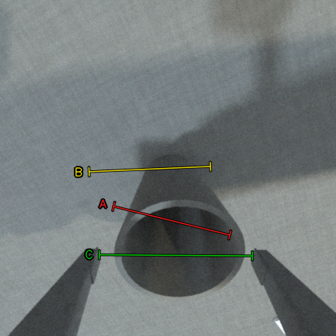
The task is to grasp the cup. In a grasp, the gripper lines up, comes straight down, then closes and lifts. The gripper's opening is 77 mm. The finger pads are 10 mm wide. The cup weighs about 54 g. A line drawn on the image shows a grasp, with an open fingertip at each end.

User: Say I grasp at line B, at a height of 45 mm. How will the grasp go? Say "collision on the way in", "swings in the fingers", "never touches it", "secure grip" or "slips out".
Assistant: slips out
